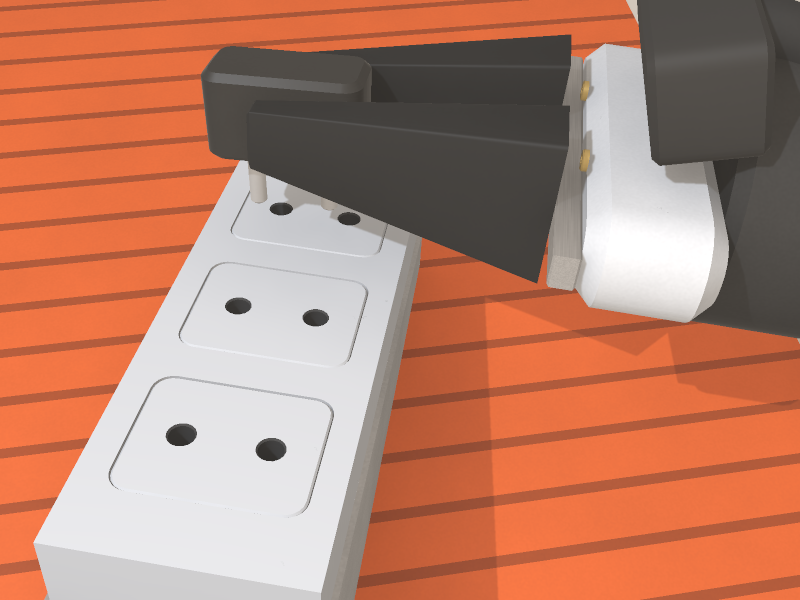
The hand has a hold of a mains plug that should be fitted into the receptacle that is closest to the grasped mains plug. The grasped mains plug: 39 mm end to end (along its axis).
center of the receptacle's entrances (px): (315, 213)
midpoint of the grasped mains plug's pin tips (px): (294, 203)
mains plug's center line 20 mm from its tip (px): (290, 135)
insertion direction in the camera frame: [-0.07, 0.77, 0.64]
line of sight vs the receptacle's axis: 55 degrees
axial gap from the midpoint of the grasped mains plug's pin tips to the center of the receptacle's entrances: 7.0 mm
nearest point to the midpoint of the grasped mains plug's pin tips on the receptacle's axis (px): (315, 192)
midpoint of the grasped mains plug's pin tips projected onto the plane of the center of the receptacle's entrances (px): (294, 225)
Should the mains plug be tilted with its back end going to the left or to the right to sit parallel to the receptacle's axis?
right
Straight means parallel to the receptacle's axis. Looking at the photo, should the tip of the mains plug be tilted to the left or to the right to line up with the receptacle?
To the left.
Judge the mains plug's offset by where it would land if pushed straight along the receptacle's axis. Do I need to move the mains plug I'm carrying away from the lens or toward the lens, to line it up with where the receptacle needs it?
I need to move it away from the lens.
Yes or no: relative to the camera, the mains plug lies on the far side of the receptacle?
No
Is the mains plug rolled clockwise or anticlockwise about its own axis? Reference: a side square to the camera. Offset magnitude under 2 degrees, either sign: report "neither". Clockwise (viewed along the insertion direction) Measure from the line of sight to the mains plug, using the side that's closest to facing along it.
clockwise
